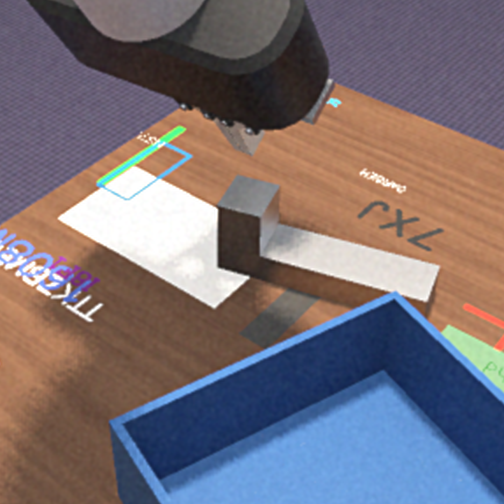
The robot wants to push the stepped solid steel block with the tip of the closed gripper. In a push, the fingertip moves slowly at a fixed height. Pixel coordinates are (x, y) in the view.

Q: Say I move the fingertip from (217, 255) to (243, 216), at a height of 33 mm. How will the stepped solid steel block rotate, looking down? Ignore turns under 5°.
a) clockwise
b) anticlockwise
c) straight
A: a
